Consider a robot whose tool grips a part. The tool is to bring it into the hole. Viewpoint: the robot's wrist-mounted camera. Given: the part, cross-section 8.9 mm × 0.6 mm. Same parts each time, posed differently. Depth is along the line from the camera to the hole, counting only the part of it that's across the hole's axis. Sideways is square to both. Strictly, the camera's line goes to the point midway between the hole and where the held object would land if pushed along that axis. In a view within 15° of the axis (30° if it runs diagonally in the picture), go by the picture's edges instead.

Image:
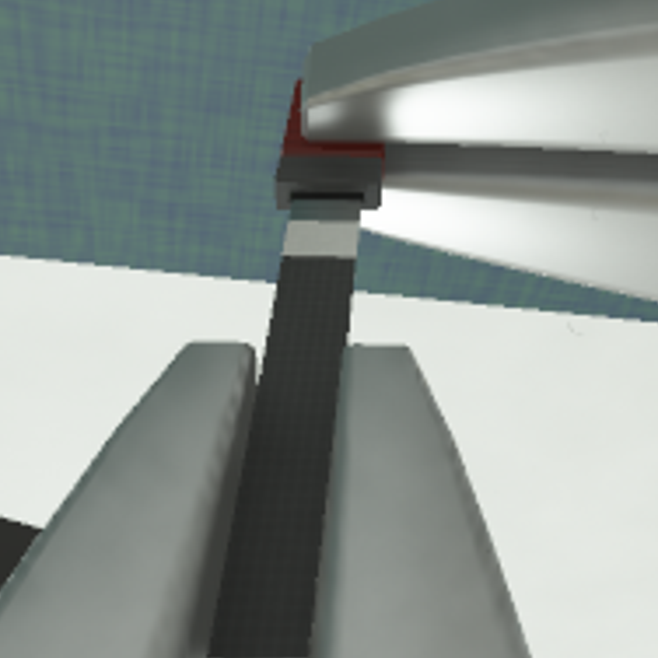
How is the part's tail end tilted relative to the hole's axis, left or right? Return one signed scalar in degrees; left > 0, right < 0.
0.0
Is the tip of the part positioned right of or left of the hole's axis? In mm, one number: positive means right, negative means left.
0
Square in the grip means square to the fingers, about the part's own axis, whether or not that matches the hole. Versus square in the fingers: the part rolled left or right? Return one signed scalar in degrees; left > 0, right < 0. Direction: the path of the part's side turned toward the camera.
0.0
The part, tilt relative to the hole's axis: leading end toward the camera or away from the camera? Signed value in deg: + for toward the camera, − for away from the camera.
0.0

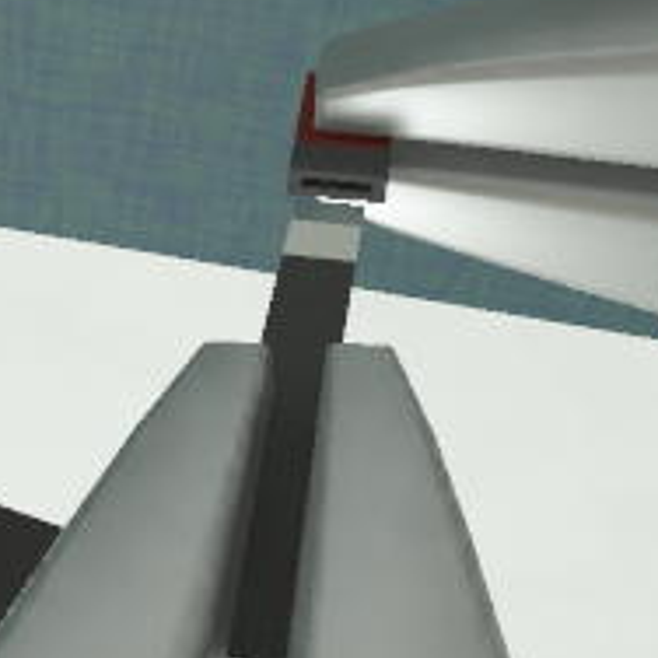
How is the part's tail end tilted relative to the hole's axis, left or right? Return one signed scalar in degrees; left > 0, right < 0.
2.8
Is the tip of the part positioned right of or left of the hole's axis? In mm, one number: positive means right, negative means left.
-1
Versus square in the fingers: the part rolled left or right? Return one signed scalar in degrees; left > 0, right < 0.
-4.5
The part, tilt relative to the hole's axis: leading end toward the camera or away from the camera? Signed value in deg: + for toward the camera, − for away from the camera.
-0.2

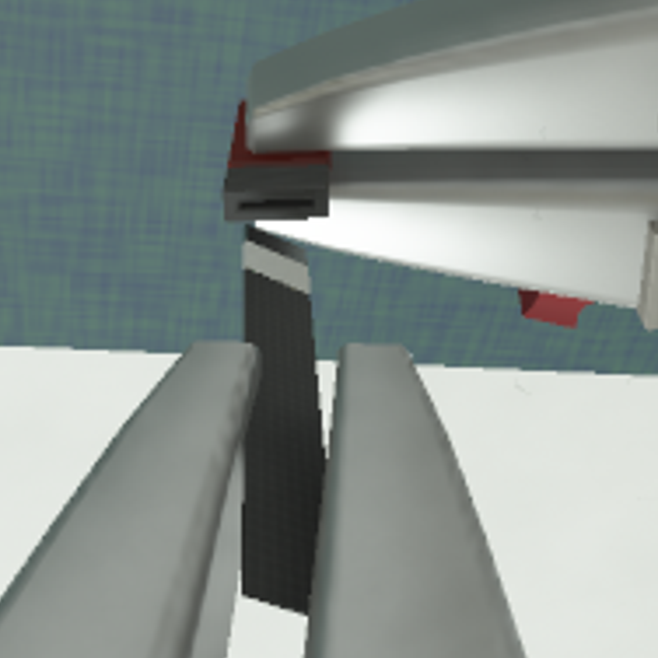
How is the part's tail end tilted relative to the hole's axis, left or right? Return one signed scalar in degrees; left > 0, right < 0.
-4.6
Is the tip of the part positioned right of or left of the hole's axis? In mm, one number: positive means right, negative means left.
0
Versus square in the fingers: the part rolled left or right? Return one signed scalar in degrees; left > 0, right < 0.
-30.2
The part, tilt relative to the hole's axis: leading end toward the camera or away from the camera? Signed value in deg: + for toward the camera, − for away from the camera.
-6.7

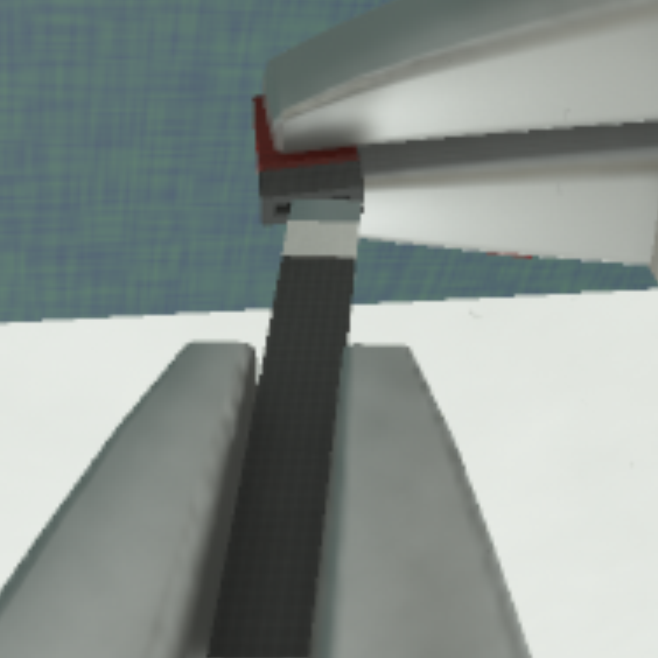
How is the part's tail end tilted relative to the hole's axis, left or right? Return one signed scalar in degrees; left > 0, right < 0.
11.6
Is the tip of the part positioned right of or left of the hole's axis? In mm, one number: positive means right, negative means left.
2
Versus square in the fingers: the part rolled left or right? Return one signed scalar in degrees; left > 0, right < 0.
0.0

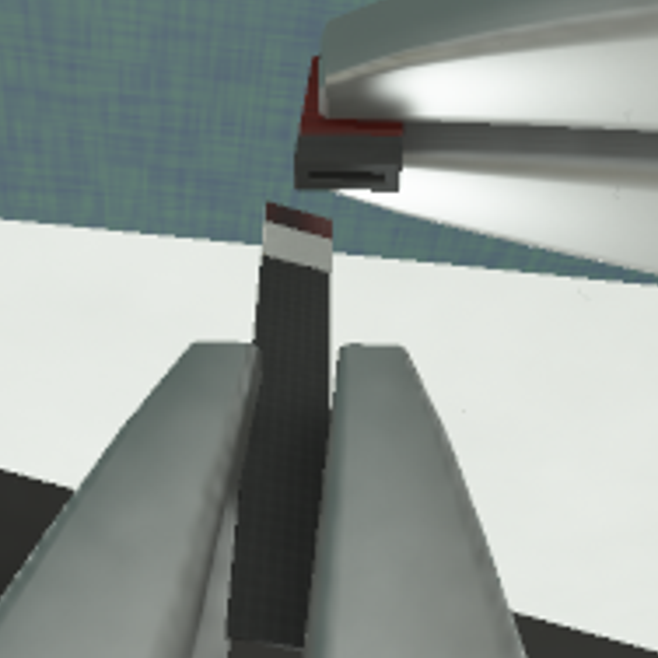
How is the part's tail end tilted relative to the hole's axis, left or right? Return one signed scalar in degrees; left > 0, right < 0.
-4.5
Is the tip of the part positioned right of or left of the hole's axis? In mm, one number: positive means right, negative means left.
-6
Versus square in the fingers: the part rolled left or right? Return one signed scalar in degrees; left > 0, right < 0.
-22.1
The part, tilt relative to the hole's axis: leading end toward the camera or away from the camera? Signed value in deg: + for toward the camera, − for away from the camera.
-6.3

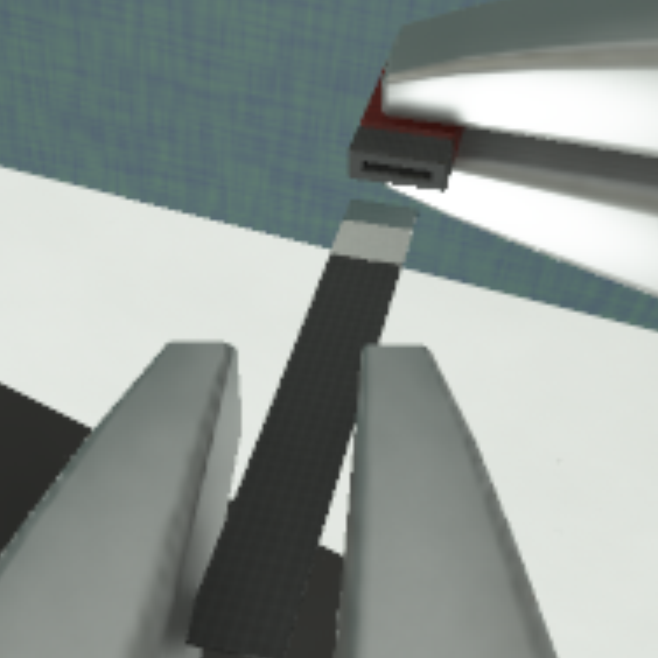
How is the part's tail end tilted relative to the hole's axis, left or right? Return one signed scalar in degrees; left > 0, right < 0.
-0.4
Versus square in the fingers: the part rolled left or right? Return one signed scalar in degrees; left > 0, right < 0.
0.0

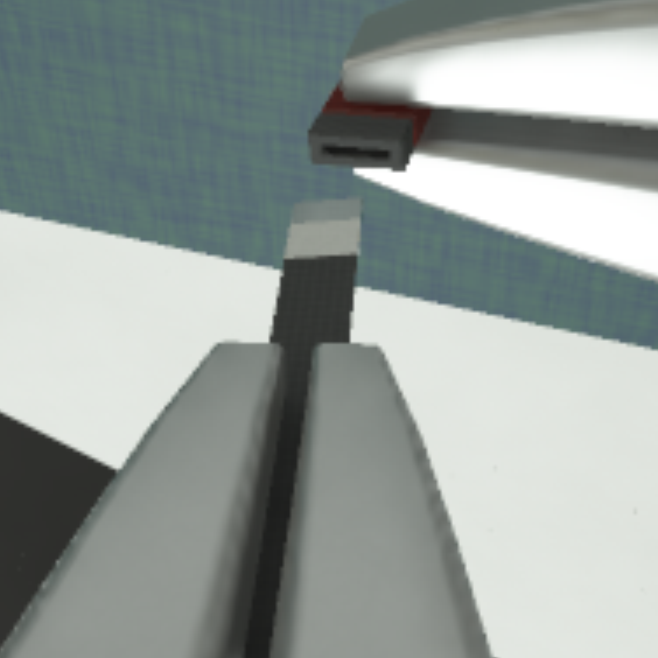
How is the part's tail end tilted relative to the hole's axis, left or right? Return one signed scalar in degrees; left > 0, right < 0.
-13.7
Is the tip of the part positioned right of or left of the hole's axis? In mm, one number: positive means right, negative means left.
0
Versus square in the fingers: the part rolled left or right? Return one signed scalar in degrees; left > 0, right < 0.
7.1
